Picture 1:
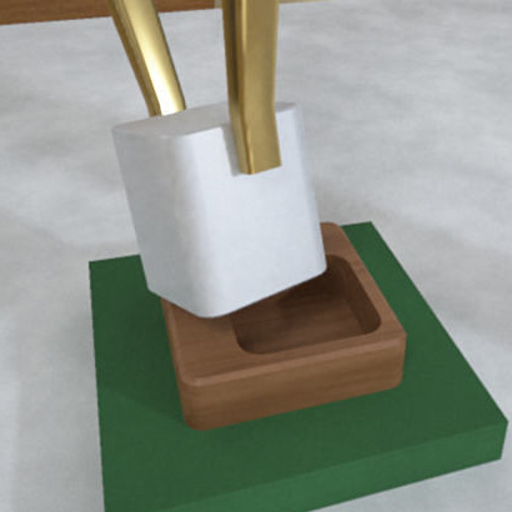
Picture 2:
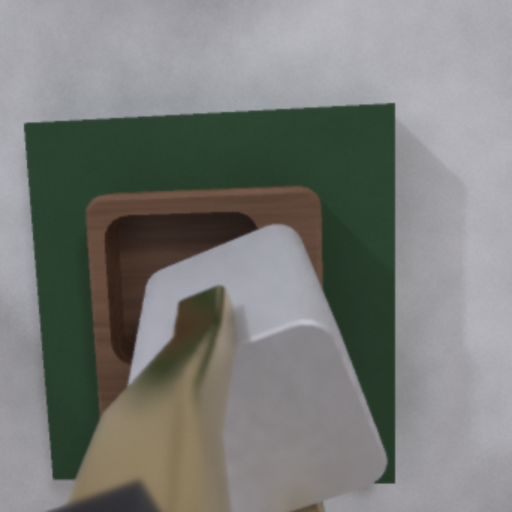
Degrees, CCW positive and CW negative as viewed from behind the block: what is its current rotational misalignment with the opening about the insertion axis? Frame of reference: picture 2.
21°
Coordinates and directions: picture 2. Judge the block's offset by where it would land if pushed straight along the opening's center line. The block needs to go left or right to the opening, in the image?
Left
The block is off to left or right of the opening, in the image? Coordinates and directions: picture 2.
Right
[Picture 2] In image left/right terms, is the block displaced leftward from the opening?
No
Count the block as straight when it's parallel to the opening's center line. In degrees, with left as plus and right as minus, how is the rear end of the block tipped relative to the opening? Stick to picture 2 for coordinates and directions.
-6°
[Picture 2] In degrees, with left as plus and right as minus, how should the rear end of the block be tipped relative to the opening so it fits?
+6°
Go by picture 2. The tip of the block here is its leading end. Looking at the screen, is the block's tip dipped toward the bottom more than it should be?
No
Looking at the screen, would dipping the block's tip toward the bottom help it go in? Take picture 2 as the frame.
Yes
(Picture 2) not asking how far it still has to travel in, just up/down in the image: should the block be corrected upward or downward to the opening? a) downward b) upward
b
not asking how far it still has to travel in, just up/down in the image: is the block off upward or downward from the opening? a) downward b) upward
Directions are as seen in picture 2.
a
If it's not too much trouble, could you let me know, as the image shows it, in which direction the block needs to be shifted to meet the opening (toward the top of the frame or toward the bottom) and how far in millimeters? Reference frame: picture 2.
Toward the top of the frame, 5.9 mm
